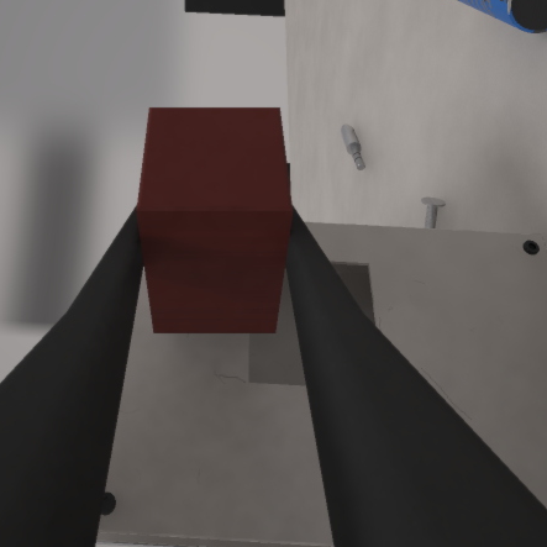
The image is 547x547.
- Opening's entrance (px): [312, 318]
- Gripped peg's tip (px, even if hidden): [214, 281]
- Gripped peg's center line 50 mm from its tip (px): [214, 160]
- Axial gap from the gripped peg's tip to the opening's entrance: 8.6 mm
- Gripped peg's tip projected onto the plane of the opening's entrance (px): [214, 293]
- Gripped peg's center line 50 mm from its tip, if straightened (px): [219, 185]
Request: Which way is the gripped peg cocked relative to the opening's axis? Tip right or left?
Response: Right
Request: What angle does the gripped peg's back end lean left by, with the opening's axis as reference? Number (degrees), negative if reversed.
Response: 3
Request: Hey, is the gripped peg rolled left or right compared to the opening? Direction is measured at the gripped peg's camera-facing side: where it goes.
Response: Right
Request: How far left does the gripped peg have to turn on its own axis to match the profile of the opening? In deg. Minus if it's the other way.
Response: 3
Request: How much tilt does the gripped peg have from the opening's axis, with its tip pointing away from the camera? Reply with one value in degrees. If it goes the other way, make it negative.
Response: -7
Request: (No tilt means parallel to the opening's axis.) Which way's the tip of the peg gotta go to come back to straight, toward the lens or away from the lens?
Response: Away
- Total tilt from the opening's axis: 8°
